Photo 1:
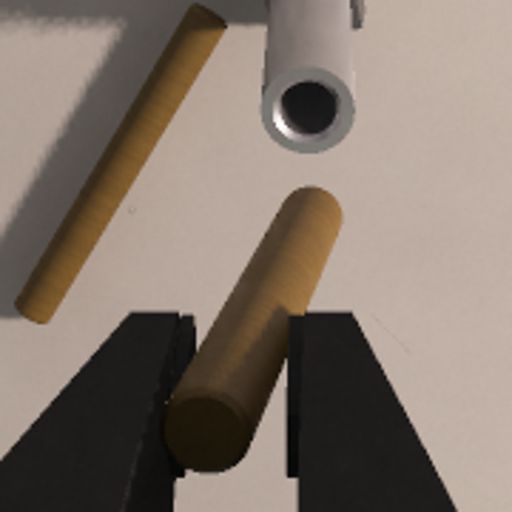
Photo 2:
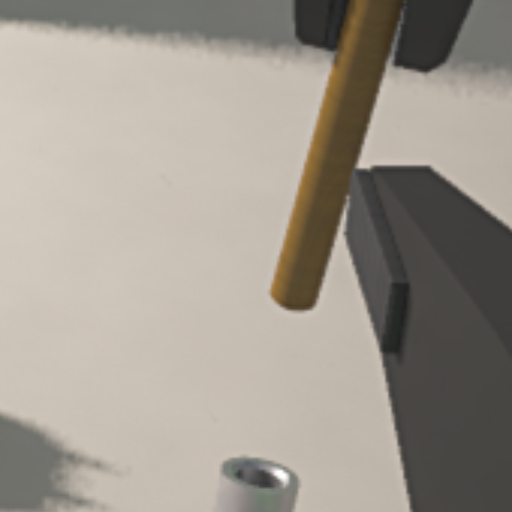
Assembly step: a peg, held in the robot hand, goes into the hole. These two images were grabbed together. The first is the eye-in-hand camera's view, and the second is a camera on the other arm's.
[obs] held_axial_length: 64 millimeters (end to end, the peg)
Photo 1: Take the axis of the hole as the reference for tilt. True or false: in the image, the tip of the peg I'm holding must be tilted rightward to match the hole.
False
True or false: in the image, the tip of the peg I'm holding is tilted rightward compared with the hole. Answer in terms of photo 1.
True
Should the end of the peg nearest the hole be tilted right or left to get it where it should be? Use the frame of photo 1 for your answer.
left
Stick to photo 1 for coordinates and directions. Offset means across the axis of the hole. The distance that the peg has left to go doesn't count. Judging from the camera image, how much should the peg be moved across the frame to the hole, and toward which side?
0.7 mm toward the left
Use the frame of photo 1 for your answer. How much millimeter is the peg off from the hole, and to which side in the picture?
0.7 mm to the right
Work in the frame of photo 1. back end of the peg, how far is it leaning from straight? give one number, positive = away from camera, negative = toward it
-12.7°
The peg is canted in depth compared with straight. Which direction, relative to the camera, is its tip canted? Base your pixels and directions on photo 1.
Away from the camera
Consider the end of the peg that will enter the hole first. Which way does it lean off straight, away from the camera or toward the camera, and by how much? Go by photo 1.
Away from the camera, 12.7°
